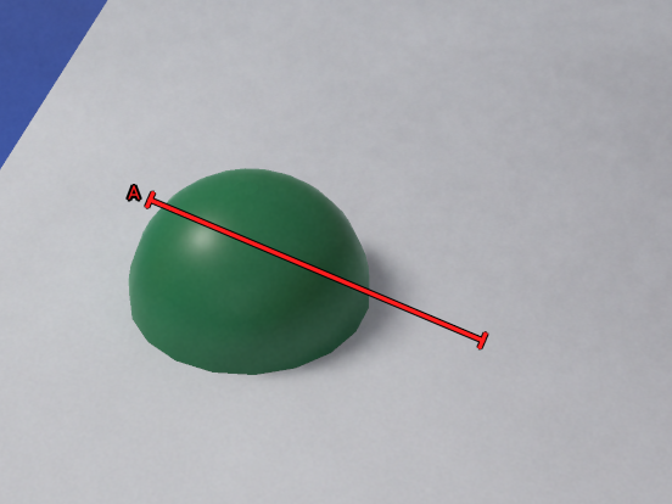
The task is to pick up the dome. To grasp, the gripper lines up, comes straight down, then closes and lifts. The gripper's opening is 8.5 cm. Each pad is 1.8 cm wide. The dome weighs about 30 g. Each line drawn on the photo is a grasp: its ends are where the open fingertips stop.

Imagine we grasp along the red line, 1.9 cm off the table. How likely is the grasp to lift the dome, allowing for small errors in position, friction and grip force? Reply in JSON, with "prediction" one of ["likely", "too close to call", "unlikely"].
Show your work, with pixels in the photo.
Open fingertips: (150, 199) and (482, 340)
Way in: clear.
The fingers overlap it by 1.0 cm from their tips.
They meet a corner or a slope.
That's too steep for friction to hold.
Answer: {"prediction": "unlikely"}
